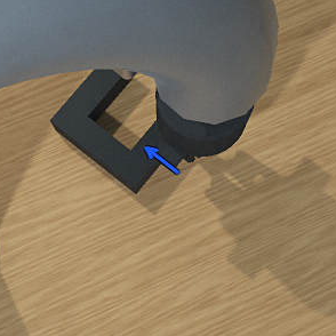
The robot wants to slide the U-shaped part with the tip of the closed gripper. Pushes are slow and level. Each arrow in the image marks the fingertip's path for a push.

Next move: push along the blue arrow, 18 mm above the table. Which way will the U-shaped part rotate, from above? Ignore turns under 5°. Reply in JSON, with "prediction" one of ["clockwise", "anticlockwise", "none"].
{"prediction": "none"}
